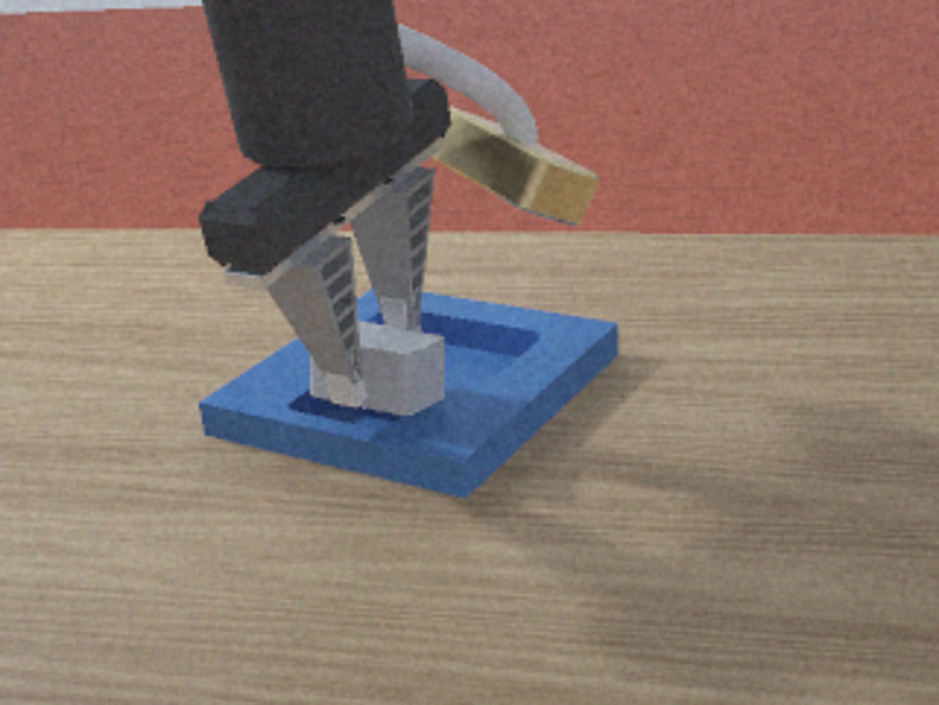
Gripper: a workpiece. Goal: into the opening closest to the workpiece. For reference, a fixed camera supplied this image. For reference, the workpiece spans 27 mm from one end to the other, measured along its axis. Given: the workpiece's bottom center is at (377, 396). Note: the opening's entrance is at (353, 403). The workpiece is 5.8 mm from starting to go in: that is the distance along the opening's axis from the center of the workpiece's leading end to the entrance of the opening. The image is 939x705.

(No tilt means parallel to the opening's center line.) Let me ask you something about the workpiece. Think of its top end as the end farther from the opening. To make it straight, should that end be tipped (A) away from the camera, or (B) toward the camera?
B

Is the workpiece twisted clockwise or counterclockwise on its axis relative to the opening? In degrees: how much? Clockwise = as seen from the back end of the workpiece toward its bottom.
0.0°

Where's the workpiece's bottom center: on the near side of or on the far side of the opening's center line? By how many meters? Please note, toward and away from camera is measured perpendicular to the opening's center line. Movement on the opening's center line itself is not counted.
Hard to tell from this view: somewhere between 0.011 m to the near side and 0.001 m to the far side. A closer look or another angle would help.

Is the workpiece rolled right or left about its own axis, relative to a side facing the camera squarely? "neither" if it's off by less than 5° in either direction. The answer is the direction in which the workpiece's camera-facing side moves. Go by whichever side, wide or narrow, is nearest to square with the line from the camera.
left

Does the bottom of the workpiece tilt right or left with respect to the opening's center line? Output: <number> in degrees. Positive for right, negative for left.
-6.7

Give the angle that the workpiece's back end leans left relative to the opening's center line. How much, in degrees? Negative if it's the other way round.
-6.7

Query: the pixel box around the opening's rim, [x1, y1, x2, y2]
[282, 377, 424, 430]

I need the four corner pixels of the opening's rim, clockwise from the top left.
(282, 408), (325, 377), (424, 397), (383, 430)

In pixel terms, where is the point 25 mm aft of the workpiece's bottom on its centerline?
(376, 339)

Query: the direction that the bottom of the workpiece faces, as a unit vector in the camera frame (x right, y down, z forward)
[-0.01, 0.96, 0.26]

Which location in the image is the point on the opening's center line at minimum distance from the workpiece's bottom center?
(351, 391)

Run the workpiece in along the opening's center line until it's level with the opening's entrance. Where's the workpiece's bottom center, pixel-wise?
(378, 408)
